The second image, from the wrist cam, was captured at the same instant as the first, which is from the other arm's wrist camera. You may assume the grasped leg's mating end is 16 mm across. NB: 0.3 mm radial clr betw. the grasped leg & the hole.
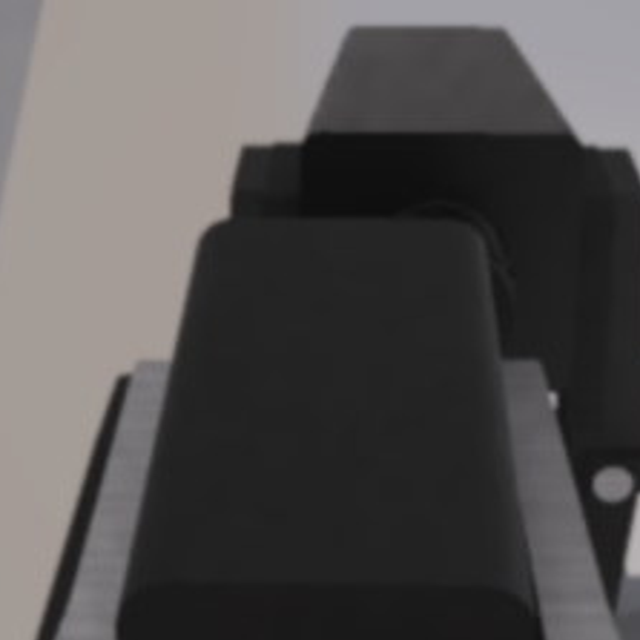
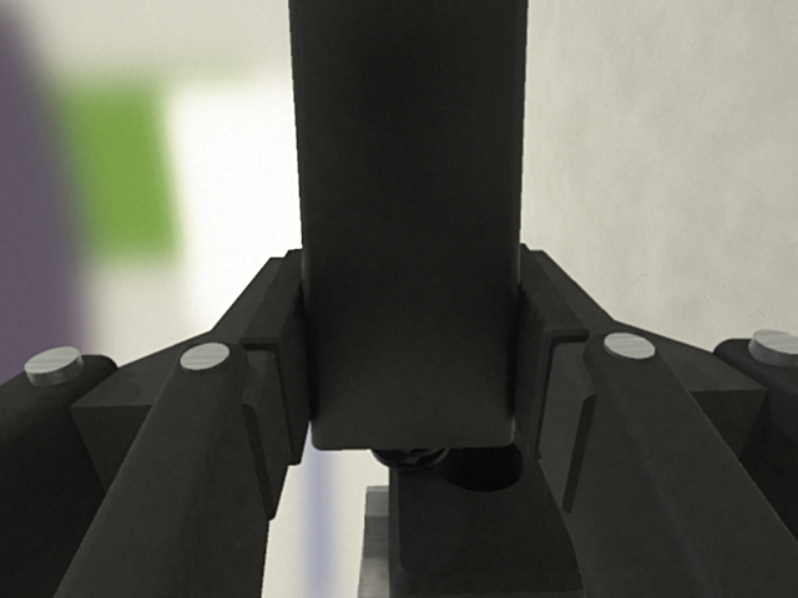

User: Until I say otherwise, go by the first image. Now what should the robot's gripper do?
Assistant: Swing the grasped leg's back end 5 degrees towards the camera, pivoting on its tip. Shift the grasped leg 12.4 mm left and 3.2 mm away from the camera. Then guide it straight in.
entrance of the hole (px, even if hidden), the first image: [322, 346]
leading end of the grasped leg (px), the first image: [442, 313]
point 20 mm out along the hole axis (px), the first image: [327, 262]
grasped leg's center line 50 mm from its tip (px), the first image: [430, 164]
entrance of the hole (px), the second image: [477, 457]
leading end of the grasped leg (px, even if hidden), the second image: [409, 442]
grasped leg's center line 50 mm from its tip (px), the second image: [406, 175]
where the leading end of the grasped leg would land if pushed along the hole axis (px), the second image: [409, 446]
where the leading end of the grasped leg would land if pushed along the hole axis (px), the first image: [443, 318]
